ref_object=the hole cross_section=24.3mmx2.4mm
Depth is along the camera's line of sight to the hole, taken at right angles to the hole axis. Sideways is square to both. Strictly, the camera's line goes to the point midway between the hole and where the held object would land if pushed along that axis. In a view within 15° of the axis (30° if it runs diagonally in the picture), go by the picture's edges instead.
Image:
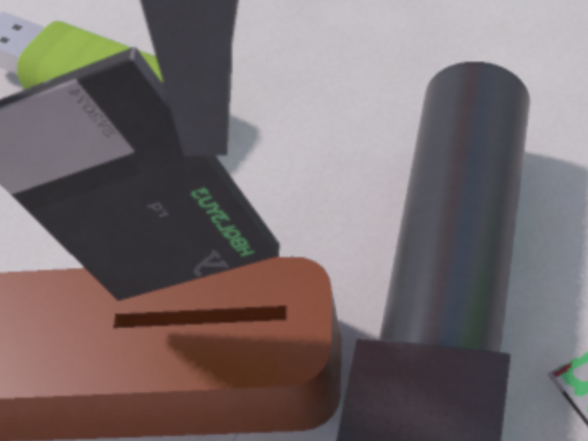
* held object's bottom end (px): [197, 274]
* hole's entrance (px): [199, 316]
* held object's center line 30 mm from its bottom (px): [48, 103]
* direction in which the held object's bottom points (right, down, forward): [0.41, 0.52, 0.75]
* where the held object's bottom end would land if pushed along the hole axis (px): [214, 316]

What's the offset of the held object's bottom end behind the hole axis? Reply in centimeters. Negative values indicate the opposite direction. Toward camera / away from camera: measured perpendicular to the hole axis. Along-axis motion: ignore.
-0.09

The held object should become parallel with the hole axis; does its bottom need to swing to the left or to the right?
left

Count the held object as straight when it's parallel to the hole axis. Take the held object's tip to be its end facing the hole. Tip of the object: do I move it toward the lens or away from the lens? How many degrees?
Away from the lens, 12°

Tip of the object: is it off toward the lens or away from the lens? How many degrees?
Toward the lens, 12°
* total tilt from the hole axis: 19 degrees
